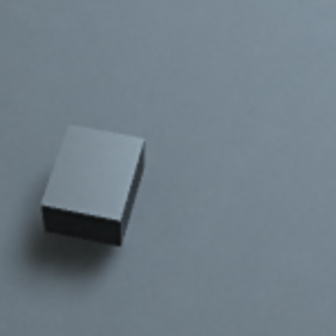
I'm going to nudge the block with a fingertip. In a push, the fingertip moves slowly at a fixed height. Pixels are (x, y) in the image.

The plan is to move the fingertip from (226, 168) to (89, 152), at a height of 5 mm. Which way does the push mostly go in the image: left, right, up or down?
left

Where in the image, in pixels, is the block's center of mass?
(94, 185)

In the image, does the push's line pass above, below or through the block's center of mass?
Above it

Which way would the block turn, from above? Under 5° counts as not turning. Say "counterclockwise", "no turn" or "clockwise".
counterclockwise
